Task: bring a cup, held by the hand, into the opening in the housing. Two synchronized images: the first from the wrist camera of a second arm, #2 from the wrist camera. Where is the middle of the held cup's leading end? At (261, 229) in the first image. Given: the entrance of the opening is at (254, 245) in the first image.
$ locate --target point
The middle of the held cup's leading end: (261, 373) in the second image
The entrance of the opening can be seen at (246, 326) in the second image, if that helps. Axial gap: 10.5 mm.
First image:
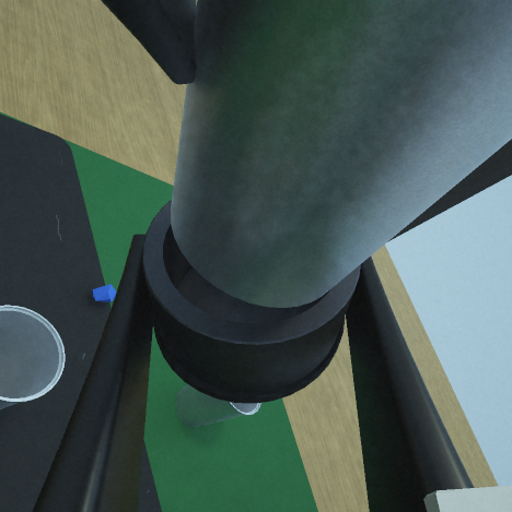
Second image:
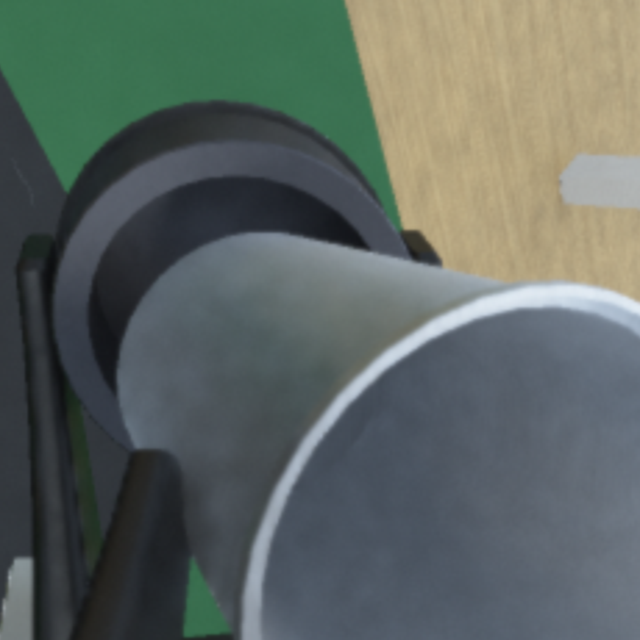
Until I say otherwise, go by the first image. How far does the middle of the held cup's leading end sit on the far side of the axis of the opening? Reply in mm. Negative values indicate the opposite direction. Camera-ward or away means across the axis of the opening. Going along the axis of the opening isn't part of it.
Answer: -3.8
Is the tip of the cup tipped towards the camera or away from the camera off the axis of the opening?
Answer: towards
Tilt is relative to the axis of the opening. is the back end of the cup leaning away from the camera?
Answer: yes
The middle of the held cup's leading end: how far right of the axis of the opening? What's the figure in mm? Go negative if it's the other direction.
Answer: 1.5
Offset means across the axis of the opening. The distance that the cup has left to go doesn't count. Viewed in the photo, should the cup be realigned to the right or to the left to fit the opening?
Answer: Left
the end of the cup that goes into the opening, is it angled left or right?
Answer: left
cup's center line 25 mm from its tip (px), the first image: (308, 145)
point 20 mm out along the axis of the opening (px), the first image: (257, 187)
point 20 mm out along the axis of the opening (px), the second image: (256, 369)
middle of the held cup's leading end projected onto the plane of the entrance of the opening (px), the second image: (255, 351)
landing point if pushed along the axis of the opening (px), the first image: (259, 257)
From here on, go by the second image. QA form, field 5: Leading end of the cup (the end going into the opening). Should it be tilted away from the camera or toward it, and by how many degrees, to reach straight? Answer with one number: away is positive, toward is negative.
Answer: 3°
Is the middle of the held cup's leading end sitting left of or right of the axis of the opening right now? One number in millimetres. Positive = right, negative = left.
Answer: 0.5
